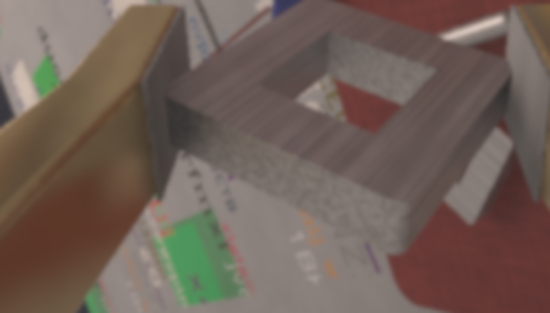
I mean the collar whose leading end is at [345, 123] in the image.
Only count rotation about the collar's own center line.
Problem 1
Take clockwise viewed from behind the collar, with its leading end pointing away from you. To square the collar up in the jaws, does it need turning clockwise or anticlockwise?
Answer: anticlockwise
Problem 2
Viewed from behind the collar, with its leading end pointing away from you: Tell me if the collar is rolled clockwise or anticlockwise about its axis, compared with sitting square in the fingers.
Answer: clockwise
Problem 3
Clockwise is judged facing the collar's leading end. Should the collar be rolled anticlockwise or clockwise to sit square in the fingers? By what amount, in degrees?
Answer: clockwise, 31°
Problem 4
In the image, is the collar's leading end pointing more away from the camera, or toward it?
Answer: away
